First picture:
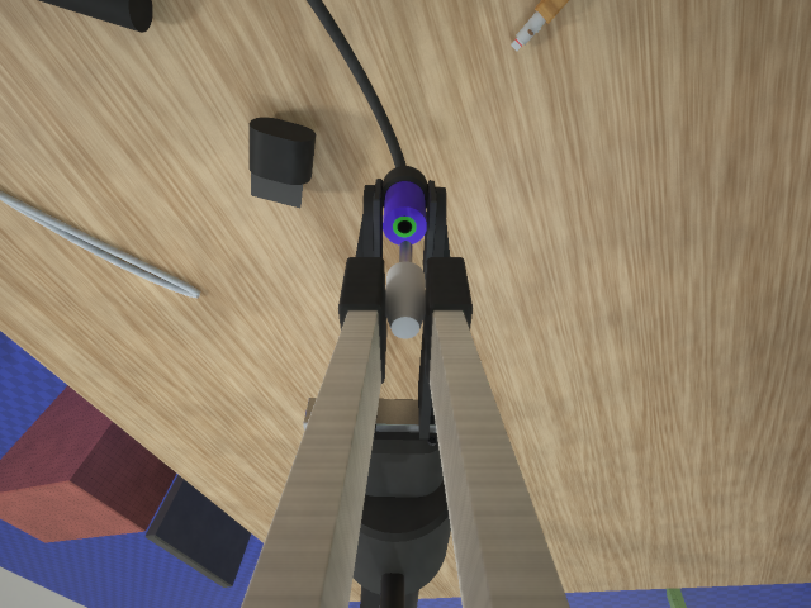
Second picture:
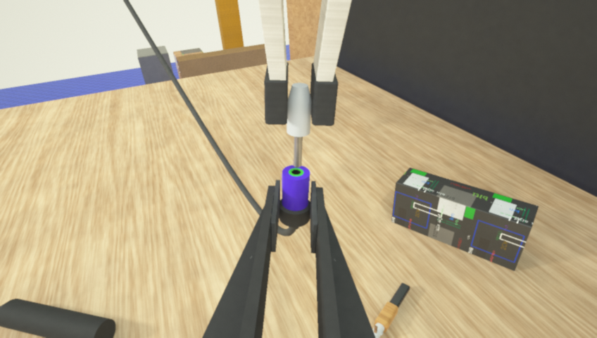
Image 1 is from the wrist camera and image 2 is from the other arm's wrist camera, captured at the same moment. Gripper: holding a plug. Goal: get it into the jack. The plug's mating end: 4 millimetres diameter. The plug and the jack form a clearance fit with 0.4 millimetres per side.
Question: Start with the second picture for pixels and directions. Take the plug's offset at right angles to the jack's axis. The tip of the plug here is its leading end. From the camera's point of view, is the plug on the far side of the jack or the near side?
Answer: The near side
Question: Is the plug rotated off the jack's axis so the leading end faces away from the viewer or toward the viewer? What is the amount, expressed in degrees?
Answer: toward, 2°
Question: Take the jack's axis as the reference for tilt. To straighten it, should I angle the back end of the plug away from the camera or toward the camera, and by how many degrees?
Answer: Toward the camera, 2 degrees
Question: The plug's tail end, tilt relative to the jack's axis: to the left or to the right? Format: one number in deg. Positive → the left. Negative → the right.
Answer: 0
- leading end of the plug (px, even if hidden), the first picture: (405, 245)
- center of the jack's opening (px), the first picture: (404, 226)
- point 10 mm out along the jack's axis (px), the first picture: (404, 243)
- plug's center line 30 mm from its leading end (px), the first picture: (405, 303)
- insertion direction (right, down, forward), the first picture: [0.00, -0.63, 0.78]
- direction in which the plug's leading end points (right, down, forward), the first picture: [0.00, -0.60, 0.80]
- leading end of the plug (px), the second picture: (297, 166)
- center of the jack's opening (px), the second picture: (296, 172)
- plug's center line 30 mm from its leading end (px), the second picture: (299, 106)
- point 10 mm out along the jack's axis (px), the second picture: (296, 154)
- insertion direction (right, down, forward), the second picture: [-0.03, 0.84, 0.54]
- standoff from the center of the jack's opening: 6 mm
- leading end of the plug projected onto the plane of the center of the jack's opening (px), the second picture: (297, 175)
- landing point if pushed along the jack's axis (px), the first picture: (405, 236)
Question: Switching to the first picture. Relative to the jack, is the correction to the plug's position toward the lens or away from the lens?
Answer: Toward the lens
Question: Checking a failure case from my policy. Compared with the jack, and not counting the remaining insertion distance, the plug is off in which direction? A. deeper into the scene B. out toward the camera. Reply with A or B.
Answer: A
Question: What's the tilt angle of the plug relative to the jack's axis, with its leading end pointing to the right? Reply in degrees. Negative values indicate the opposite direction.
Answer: 0
